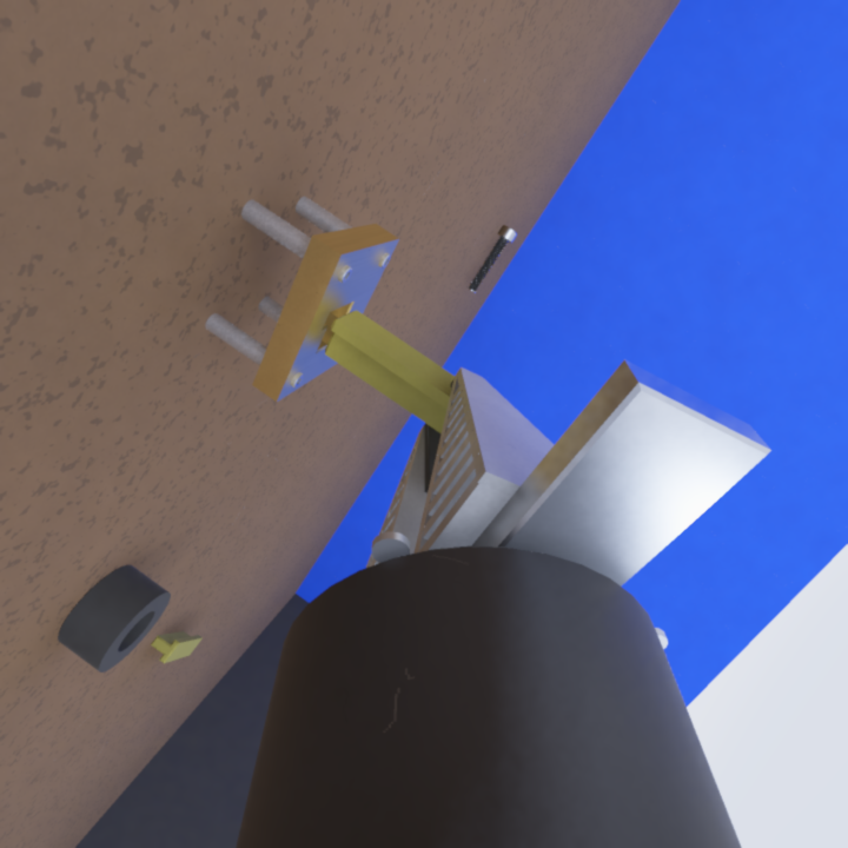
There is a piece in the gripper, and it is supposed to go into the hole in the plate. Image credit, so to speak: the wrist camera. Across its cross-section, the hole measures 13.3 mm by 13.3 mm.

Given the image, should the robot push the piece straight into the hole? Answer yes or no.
Yes. It's lined up and straight, so slide it straight in.
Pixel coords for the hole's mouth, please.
(332, 328)
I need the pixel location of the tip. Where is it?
(335, 331)
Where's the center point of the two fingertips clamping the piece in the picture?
(449, 405)
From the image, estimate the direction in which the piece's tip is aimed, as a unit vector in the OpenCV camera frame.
[-0.82, -0.56, 0.06]
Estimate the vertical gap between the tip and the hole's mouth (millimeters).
1
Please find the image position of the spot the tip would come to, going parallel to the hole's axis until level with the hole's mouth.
(331, 329)
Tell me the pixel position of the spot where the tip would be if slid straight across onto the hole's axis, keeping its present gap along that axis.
(336, 331)
